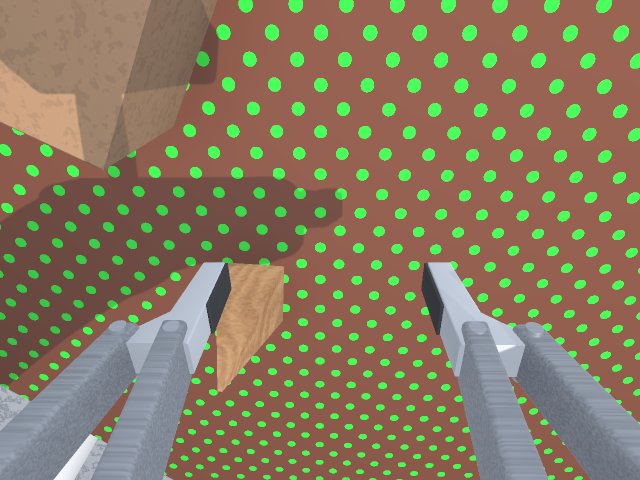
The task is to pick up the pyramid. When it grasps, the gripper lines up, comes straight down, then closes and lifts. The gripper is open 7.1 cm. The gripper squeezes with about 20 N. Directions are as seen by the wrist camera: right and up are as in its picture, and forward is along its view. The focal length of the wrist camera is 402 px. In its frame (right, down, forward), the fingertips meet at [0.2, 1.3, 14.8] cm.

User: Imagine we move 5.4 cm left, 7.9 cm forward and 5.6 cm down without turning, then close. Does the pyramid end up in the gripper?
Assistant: Yes
